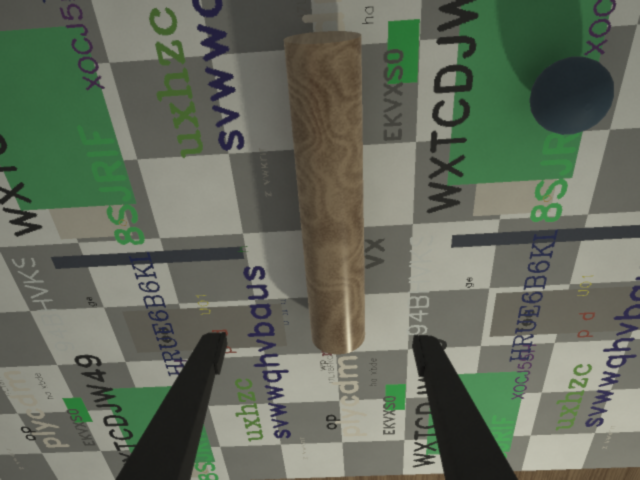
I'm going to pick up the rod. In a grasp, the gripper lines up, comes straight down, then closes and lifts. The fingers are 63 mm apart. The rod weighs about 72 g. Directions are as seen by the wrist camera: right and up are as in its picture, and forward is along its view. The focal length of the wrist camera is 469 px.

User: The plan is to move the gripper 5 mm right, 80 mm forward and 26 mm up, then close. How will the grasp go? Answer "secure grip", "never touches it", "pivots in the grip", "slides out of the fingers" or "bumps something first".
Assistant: secure grip

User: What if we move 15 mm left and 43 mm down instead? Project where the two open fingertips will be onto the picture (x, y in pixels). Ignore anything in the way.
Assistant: (181, 463) and (367, 466)

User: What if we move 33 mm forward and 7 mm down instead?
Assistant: (242, 337) and (396, 339)
